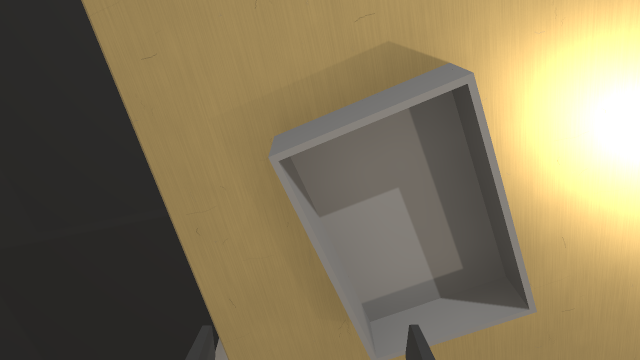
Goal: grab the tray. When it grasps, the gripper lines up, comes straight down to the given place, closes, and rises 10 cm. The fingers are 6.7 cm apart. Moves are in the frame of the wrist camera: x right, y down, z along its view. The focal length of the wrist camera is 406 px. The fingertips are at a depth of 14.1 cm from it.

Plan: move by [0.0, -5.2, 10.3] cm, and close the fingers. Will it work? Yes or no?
Yes

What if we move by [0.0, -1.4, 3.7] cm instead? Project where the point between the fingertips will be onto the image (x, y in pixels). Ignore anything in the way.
[313, 274]

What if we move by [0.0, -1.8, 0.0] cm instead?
[310, 288]

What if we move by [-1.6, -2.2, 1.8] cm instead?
[270, 264]

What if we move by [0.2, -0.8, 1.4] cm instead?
[317, 304]

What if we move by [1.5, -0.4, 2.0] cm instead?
[350, 311]
